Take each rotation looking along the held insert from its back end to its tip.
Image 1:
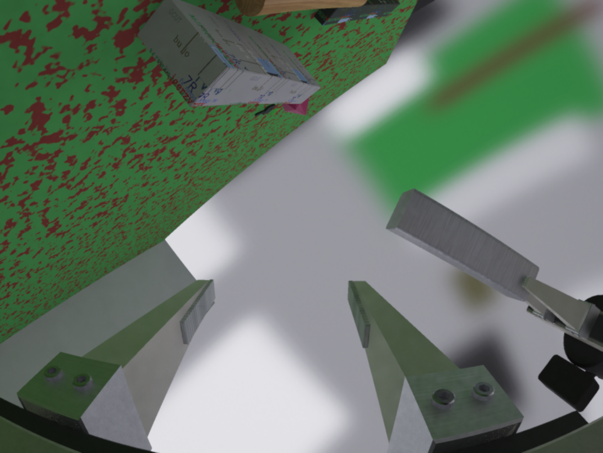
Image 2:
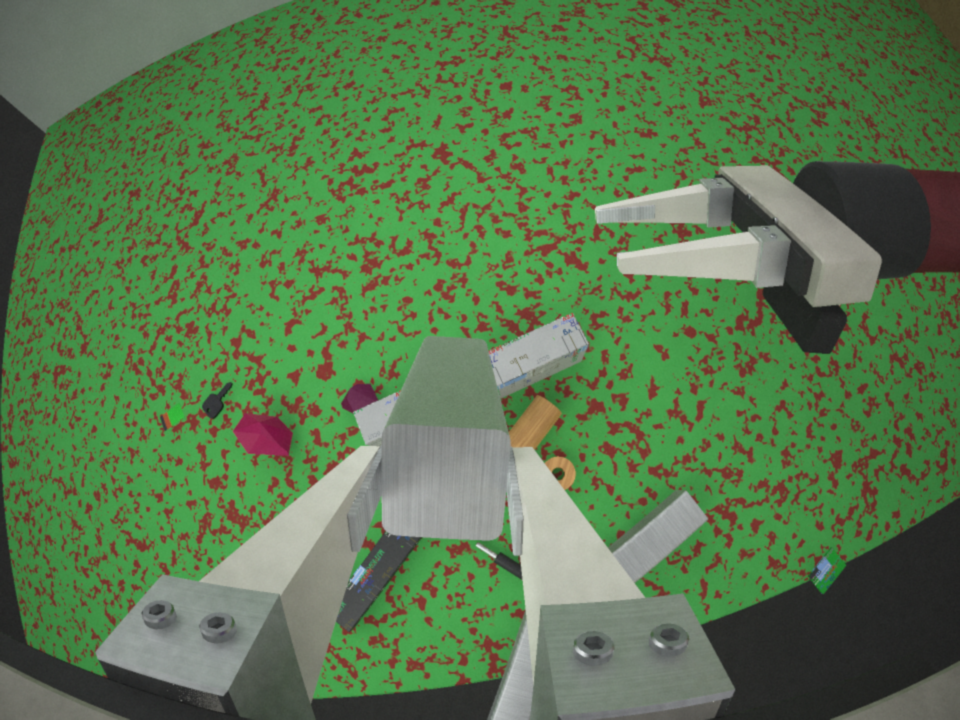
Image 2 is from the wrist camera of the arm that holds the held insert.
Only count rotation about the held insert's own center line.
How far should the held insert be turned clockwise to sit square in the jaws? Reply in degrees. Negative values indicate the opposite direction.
-4

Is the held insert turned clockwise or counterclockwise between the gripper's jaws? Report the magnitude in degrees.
Clockwise, 4°
